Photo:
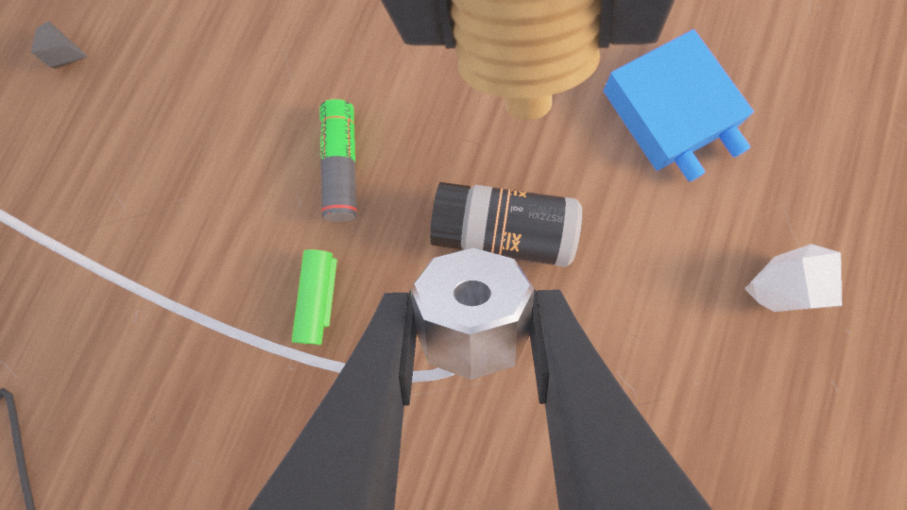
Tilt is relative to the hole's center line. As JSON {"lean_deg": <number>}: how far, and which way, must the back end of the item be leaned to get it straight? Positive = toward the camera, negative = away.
{"lean_deg": -9.8}

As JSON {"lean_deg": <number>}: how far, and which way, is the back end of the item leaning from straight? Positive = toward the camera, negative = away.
{"lean_deg": 9.8}

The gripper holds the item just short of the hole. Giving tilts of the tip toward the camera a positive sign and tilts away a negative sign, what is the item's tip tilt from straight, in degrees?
-9.8°

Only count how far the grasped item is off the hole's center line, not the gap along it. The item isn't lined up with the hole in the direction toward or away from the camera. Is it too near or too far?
Too near

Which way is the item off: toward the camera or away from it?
Toward the camera, 3.8 mm.

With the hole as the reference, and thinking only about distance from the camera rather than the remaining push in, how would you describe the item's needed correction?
Further from the camera

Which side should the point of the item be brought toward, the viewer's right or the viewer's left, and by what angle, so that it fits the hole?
The viewer's left, 4.1°

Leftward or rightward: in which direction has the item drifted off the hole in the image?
Rightward

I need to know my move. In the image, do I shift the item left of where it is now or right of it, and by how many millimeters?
Left of it, 9.9 mm
